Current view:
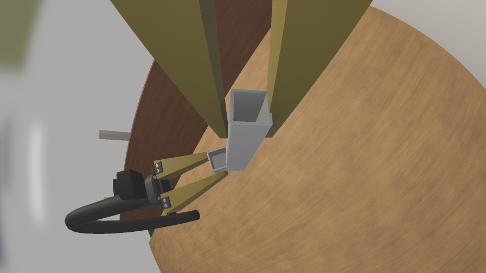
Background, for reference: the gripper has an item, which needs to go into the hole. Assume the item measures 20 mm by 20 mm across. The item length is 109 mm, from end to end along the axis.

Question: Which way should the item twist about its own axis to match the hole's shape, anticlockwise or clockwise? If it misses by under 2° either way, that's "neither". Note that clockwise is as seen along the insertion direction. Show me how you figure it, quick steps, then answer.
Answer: Across its leading end, its midline runs from [225, 161] to [244, 161]
Matched to the hole, that would run from [226, 164] to [244, 158]
So it's rolled about 18° clockwise
=> Anticlockwise

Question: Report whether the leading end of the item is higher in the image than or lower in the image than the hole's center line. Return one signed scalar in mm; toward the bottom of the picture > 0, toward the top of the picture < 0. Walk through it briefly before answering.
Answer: Leading end at [235, 161], hole at [219, 158]
Gap along the axis ≈ 13.8 mm
Pushed straight in, it lands at [235, 163]
Its miss has a component of 5.4 px toward the bottom of the picture
Scale that way ≈ 0.86 px/mm
Offset = 5.4 / 0.86 = 6.3 mm
=> +6.3

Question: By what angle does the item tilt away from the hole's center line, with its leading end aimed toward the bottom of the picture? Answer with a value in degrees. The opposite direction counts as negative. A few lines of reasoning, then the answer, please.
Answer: Leading end at [235, 161]
50 mm back along its center line: [239, 146]
If it were straight, that would be at [231, 148]
The difference has a component of 2.1 px toward the top of the picture
At about 1.22 px/mm, that's 2.1 / 1.22 = 1.7 mm
Its rear end leans asin(1.7 / 50) = 2° that way, so its leading end points toward the bottom of the picture
=> +2

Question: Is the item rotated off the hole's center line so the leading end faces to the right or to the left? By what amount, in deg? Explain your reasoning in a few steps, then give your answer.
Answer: Leading end at [235, 161]
50 mm back along its center line: [239, 146]
If it were straight, that would be at [231, 148]
The difference has a component of 8.3 px to the right
At about 1.28 px/mm, that's 8.3 / 1.28 = 6.5 mm
Its rear end leans asin(6.5 / 50) = 7° that way, so its leading end points to the left
=> Left, 7°
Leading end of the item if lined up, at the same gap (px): [217, 155]
